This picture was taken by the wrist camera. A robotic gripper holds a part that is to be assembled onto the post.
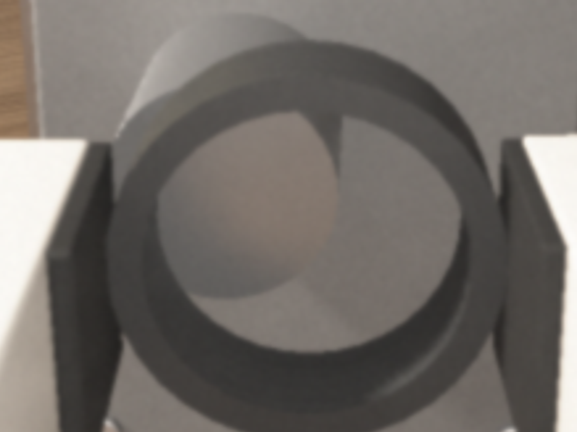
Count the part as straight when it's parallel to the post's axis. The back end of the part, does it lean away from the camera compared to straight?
No
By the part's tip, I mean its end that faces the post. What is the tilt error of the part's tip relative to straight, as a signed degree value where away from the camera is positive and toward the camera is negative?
+2.1°
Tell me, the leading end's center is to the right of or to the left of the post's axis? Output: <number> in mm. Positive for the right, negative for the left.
9.2
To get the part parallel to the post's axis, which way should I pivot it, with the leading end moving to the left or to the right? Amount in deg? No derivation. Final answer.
1.2° right
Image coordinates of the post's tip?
(220, 194)
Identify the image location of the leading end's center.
(308, 216)
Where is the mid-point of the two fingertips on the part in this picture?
(307, 245)
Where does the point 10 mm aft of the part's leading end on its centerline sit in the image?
(307, 257)
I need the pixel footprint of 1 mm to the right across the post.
9.9
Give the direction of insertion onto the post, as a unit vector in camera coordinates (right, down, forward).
[0.02, -0.36, 0.93]
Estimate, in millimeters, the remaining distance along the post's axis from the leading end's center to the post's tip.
2.2 mm
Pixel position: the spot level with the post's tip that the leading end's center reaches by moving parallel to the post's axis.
(309, 207)
